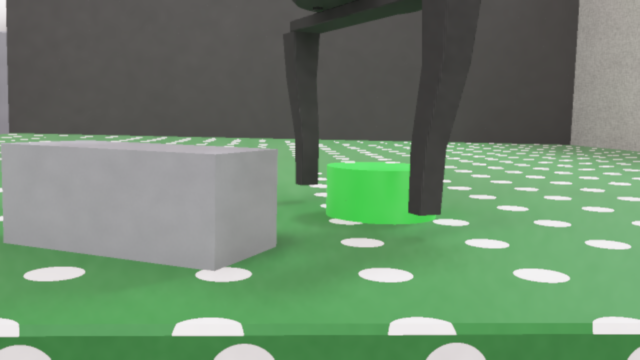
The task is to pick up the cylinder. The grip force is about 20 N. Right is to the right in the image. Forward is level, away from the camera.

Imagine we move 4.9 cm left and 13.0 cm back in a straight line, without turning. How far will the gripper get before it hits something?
About 11.5 cm
